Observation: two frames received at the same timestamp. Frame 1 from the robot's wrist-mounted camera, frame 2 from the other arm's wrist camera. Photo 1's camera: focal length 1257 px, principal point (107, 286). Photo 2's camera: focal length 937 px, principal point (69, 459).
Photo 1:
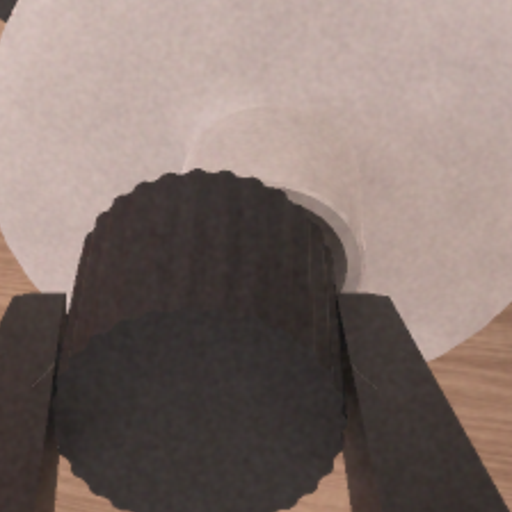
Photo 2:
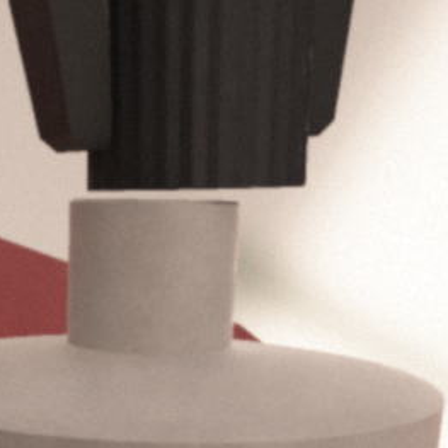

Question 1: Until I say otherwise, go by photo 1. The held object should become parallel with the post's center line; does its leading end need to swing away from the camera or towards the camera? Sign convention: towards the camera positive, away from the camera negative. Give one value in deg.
0

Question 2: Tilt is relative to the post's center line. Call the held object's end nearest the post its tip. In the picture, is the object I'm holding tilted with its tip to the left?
Yes

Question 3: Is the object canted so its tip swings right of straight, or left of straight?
Left

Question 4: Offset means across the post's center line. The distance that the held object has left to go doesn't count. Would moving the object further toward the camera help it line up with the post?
Yes

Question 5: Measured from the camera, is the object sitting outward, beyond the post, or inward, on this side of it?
Outward
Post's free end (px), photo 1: (265, 267)
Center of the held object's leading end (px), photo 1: (205, 278)
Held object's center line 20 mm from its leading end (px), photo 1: (197, 403)
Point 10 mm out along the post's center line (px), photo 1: (262, 324)
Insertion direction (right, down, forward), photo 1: [0.13, -0.57, 0.81]
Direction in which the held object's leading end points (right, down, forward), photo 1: [0.10, -0.58, 0.81]
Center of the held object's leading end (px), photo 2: (194, 189)
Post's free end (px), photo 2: (154, 199)
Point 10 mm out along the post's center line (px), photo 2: (157, 111)
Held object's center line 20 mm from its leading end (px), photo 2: (197, 12)
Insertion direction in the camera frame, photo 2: [-0.02, 0.97, 0.26]
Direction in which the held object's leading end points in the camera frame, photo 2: [0.02, 0.96, 0.27]
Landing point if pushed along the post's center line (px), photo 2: (194, 200)
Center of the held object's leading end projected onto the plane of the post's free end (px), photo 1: (205, 271)

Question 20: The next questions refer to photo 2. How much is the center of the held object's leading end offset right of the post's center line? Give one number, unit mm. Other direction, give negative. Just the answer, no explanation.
+4.9

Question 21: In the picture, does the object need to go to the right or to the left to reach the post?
It needs to go to the left.
